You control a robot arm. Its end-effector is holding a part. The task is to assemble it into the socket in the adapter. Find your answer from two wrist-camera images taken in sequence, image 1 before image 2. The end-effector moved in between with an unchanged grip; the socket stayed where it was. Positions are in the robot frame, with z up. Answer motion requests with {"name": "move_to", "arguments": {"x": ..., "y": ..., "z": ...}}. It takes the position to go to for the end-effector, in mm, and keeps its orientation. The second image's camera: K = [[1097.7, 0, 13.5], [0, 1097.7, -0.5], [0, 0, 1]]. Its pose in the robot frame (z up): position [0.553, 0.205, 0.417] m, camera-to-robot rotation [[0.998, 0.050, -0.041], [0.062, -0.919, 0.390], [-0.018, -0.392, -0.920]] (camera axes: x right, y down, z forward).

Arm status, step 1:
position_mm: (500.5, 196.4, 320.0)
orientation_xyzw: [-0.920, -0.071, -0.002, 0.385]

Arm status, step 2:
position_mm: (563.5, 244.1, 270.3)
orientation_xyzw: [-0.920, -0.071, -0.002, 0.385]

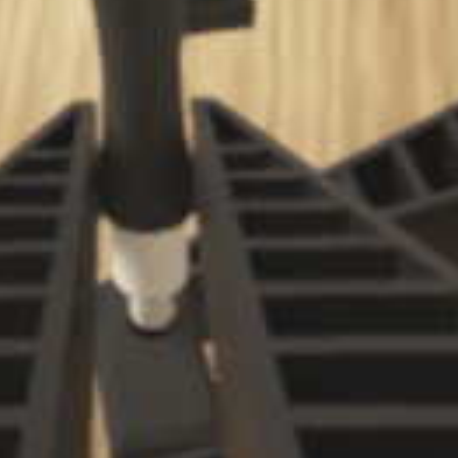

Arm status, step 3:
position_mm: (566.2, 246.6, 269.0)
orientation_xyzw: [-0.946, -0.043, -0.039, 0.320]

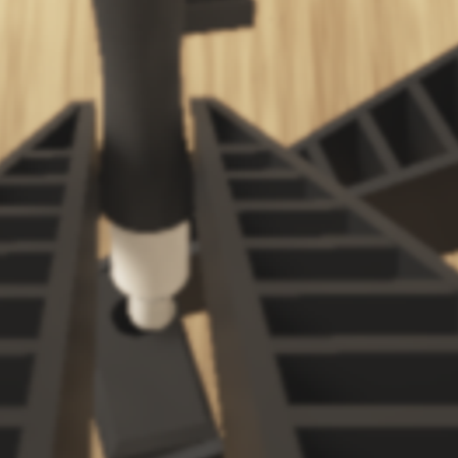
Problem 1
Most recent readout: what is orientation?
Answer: [-0.946, -0.043, -0.039, 0.320]
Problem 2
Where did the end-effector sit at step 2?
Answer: (563.5, 244.1, 270.3)
